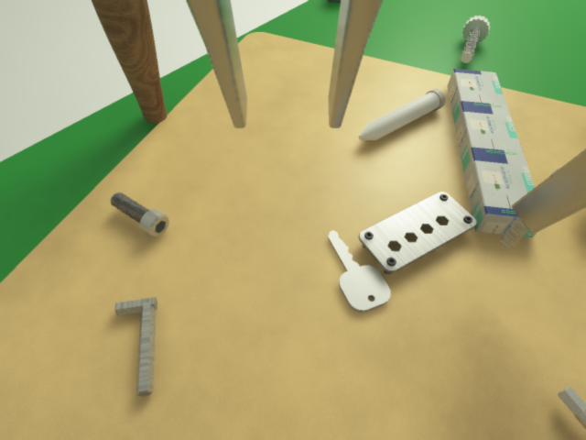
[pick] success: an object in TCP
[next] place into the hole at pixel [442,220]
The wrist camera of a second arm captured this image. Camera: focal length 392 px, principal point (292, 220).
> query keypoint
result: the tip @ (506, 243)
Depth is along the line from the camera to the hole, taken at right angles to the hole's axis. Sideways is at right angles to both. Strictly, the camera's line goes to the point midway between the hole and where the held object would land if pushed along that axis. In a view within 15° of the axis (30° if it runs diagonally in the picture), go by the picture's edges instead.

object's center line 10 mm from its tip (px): (516, 231)
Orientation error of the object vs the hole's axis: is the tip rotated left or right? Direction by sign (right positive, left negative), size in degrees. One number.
-2
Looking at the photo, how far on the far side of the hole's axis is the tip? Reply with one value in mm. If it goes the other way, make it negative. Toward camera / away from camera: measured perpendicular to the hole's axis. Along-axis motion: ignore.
-8.4
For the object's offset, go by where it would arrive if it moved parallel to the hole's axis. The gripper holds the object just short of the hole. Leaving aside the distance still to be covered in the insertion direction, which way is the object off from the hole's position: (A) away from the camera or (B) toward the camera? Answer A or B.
B
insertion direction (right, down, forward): [-0.02, 0.61, 0.79]
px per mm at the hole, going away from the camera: 1.2
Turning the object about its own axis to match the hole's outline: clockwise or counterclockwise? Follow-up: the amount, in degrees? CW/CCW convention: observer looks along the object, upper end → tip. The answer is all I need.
0°
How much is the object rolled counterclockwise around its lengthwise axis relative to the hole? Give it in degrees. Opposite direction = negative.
0
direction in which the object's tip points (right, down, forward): [-0.14, 0.67, 0.73]
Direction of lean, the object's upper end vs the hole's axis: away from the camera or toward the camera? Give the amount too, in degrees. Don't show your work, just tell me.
away, 8°
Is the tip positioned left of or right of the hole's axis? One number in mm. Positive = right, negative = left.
+35.2
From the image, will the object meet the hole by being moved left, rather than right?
Yes
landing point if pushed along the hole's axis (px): (492, 260)
